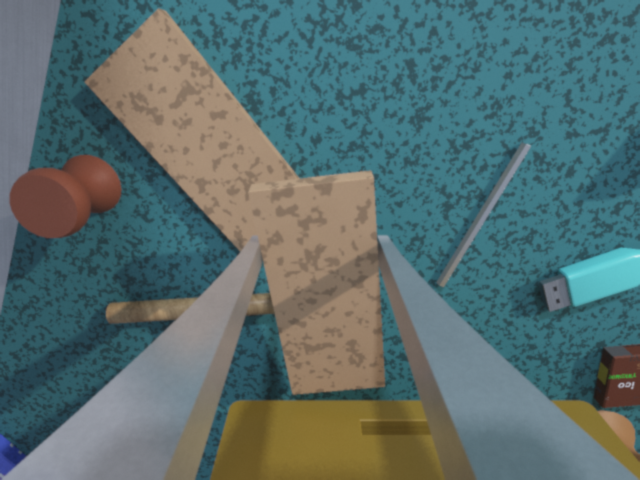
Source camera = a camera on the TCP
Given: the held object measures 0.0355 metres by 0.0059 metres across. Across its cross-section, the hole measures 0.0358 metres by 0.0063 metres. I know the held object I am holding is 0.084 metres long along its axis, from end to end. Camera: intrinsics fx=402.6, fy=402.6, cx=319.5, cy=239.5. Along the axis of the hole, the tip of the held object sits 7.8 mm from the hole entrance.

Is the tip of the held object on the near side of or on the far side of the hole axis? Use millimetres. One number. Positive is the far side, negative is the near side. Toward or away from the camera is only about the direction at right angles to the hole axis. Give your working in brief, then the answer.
Tip at (338, 384), hole at (410, 427)
Gap along the axis ≈ 7.8 mm
Pushed straight in, it lands at (337, 400)
Its miss has a component of 17.1 px to the far side
Scale that way ≈ 2.02 px/mm
Offset = 17.1 / 2.02 = 8.5 mm
=> 8.5
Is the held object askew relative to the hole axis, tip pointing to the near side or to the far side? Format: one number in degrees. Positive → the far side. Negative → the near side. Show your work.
Tip at (338, 384)
50 mm back along its center line: (323, 279)
If it were straight, that would be at (340, 269)
The difference has a component of 9.7 px to the near side
At about 1.42 px/mm, that's 9.7 / 1.42 = 6.8 mm
Its back end leans asin(6.8 / 50) = 8° that way, so its tip points to the far side
=> 8
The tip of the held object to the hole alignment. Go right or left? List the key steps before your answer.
Tip at (338, 384), hole at (410, 427)
Gap along the axis ≈ 7.8 mm
Pushed straight in, it lands at (337, 400)
Its miss has a component of 74.0 px left
Scale that way ≈ 2.67 px/mm
Offset = 74.0 / 2.67 = 27.7 mm
=> right
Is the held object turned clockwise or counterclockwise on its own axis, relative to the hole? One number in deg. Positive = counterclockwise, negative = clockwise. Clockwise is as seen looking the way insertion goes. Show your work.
Across its tip, its midline runs from (293, 388) to (384, 380)
Matched to the hole, that would run from (293, 388) to (384, 380)
So it's rolled about 0°
=> 0
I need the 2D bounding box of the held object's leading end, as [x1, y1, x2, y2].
[292, 374, 385, 395]
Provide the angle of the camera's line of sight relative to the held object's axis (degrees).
41°
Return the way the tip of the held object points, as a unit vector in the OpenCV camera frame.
[0.12, 0.87, 0.48]
